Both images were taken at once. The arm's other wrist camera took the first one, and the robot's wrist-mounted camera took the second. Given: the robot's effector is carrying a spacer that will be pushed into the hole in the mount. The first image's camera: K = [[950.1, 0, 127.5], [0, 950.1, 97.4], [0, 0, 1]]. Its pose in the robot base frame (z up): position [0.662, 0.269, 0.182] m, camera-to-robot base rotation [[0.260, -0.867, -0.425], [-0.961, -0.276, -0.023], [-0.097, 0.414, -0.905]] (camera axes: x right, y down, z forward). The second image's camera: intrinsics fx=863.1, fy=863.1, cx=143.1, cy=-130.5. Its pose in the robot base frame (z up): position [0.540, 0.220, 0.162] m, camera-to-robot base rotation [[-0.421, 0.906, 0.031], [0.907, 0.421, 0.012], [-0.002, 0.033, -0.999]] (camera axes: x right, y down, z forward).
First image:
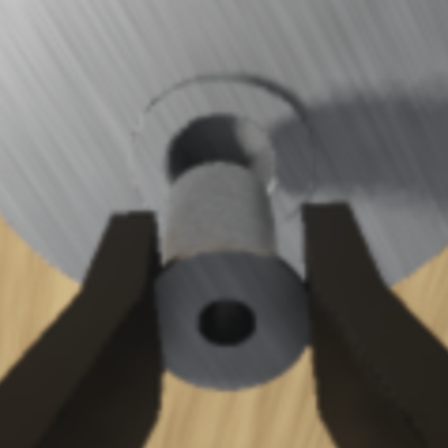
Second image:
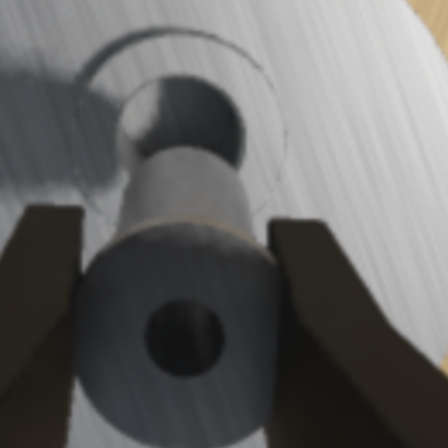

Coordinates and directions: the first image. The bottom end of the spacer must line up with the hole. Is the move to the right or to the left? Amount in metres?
0.0004 m right
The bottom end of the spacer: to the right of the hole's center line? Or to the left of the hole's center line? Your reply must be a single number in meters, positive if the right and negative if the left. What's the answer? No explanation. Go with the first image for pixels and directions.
-0.0004
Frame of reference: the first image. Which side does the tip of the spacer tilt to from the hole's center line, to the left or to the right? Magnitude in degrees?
2.8 degrees left
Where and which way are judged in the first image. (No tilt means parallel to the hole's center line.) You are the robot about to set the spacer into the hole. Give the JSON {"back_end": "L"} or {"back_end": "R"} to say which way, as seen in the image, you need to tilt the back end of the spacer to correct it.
{"back_end": "L"}
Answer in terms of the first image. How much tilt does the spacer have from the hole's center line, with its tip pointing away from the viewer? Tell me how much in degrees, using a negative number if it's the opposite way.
0.3
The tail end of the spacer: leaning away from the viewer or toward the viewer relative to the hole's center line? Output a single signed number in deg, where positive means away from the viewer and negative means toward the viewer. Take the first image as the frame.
-0.3
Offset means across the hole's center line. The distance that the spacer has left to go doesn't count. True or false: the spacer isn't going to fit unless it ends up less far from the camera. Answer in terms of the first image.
False
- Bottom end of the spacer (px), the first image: [218, 209]
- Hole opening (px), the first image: [221, 164]
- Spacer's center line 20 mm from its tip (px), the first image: [223, 279]
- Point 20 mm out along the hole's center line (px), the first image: [220, 221]
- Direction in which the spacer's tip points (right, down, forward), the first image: [0.05, -0.41, 0.91]
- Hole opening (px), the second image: [179, 140]
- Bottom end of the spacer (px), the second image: [185, 211]
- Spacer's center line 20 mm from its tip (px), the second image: [184, 286]
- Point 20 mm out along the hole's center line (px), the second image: [184, 191]
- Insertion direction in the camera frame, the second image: [0.00, -0.03, 1.00]
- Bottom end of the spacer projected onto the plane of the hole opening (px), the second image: [179, 157]
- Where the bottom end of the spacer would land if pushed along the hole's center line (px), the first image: [219, 152]
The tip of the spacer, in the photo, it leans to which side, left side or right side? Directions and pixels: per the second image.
right
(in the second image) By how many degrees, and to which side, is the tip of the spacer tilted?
2.8° to the right
